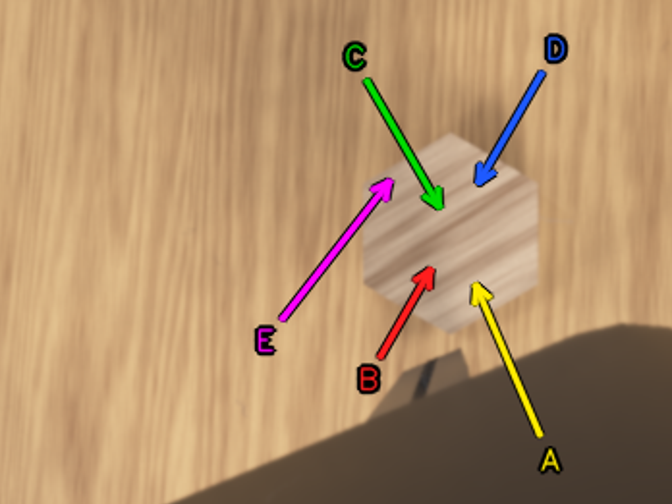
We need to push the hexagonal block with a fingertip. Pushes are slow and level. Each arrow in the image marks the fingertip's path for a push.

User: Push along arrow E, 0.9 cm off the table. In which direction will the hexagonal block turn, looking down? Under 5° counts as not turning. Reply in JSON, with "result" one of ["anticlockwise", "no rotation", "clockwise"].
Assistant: {"result": "clockwise"}
